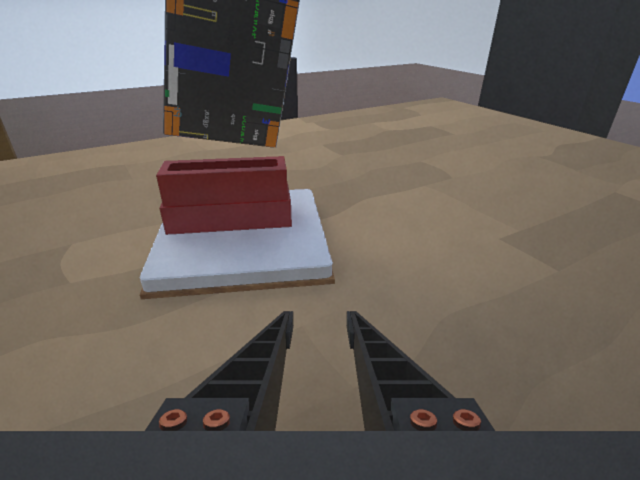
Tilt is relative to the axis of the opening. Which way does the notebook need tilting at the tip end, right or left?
Right
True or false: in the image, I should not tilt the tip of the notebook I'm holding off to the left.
True
